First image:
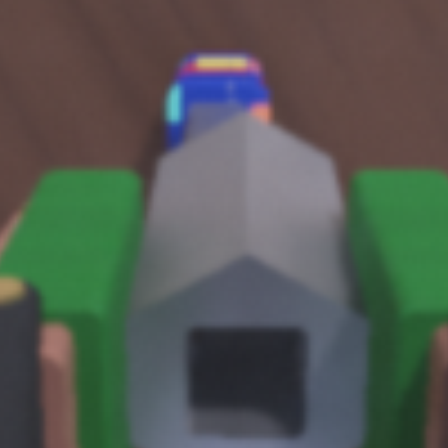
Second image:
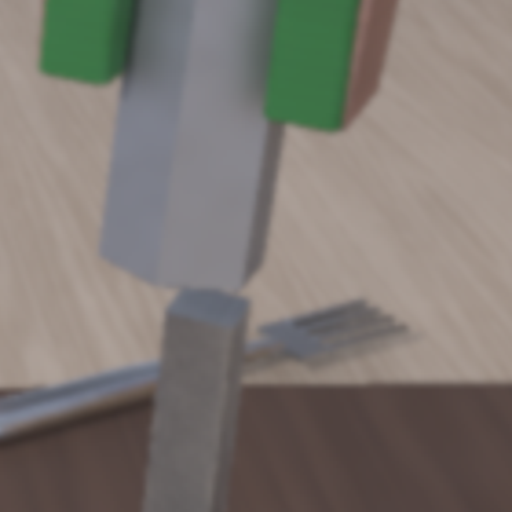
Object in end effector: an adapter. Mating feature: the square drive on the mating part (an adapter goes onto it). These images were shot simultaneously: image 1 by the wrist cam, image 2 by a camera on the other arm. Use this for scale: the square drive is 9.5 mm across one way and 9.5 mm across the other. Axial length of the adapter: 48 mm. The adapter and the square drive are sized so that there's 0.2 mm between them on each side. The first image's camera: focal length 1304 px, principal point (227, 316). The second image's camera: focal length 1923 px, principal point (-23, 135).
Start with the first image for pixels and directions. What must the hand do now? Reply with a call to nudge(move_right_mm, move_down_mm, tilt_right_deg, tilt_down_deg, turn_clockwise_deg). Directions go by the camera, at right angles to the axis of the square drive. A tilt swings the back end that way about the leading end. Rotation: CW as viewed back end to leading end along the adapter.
nudge(-3.7, 2.6, 1, -6, 0)
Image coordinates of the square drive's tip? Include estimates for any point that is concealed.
(214, 214)
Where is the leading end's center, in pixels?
(245, 205)
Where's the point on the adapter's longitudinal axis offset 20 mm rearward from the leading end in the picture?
(245, 264)
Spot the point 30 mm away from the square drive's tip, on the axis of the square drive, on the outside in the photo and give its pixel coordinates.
(211, 278)
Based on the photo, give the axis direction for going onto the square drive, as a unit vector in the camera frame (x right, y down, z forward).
[0.00, -0.28, 0.96]
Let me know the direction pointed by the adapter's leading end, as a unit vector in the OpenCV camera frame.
[0.01, -0.38, 0.92]
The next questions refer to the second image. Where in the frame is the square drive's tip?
(208, 305)
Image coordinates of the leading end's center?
(180, 262)
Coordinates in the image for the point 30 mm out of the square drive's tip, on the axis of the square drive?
(232, 95)
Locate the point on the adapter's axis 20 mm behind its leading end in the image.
(202, 116)
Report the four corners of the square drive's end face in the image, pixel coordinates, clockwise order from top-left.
(185, 283), (252, 299), (232, 328), (163, 311)
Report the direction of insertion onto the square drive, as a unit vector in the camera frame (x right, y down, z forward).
[-0.06, 0.92, 0.38]
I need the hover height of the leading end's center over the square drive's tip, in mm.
6.6
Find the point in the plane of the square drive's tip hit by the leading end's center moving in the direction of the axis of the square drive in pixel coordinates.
(176, 306)
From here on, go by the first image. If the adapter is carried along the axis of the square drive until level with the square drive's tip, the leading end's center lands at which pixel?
(244, 193)
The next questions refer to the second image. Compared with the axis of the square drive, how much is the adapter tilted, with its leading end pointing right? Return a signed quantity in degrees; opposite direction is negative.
-2.1
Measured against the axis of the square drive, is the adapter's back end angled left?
no
